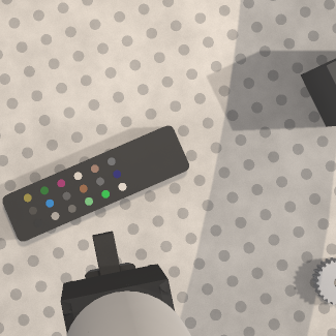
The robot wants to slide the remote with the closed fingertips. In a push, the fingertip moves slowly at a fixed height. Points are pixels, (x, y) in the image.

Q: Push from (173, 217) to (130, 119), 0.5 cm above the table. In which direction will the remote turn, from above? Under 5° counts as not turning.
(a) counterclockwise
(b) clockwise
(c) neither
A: a
